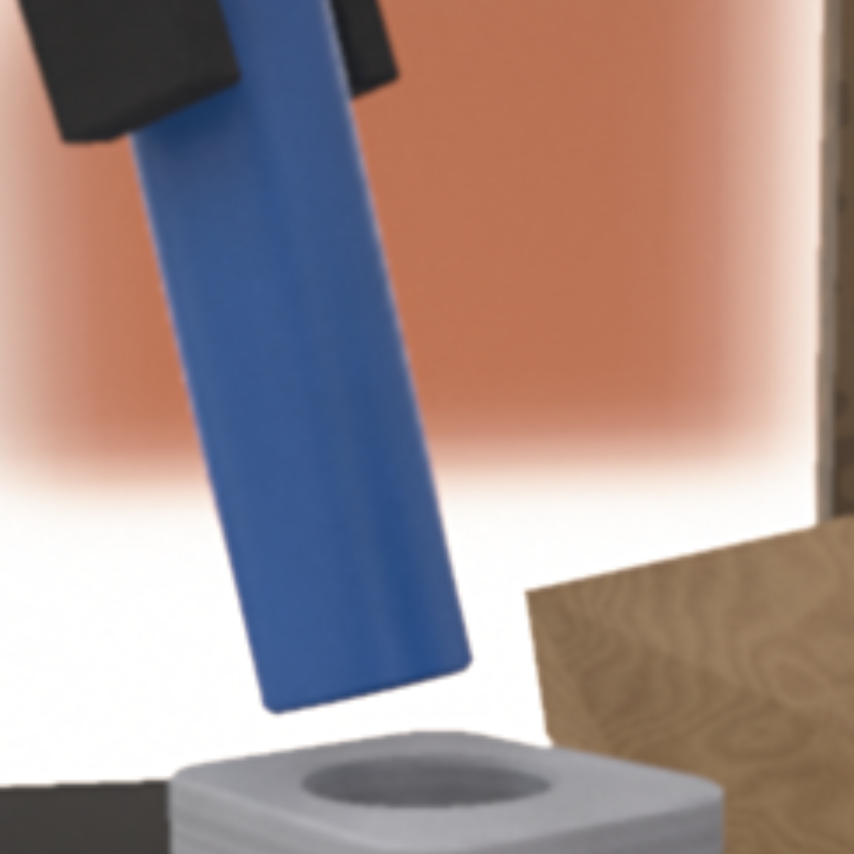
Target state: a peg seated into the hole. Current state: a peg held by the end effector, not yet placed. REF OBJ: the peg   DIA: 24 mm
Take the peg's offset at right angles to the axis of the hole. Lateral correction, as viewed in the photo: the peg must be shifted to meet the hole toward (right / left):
Right

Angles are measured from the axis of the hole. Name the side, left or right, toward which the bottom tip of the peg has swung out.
right

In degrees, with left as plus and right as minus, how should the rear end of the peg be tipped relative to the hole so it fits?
-11°

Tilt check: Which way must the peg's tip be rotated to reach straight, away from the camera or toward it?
The tip must be rotated 7° away from the camera.

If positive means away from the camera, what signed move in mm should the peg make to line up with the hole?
-3 mm
